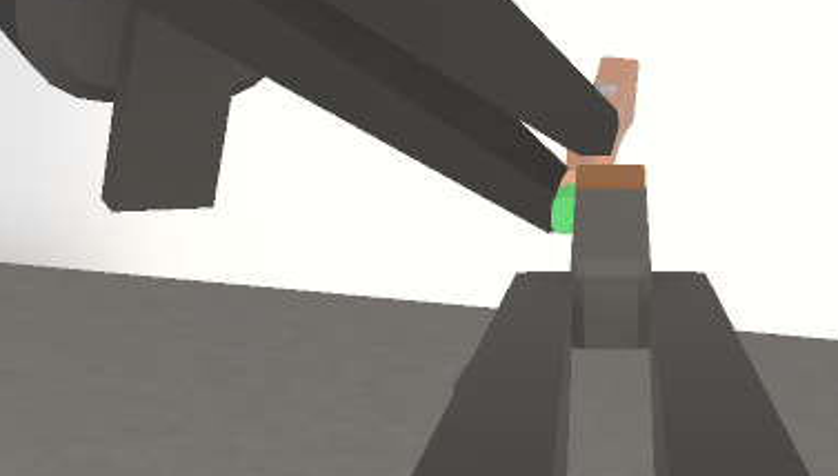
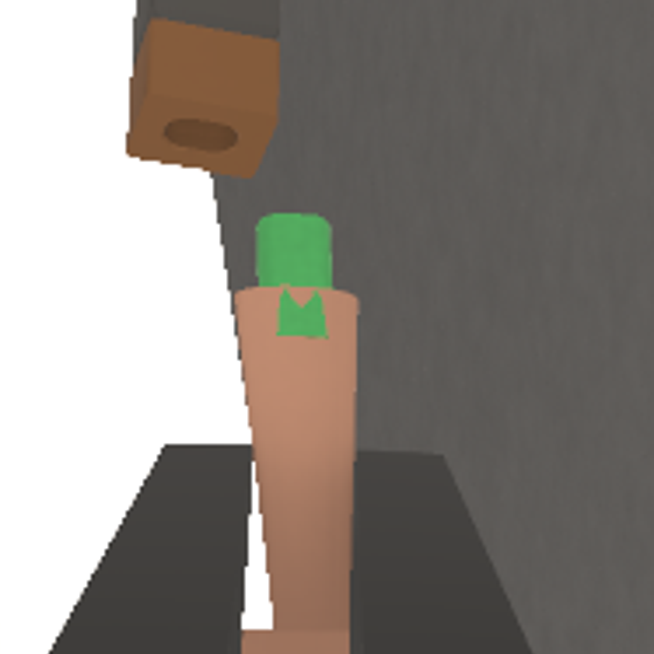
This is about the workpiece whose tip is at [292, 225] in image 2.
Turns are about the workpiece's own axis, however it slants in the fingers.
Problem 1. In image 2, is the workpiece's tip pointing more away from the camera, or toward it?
away

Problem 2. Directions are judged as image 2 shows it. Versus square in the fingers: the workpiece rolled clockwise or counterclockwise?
clockwise

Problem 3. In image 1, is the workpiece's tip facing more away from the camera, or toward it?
toward
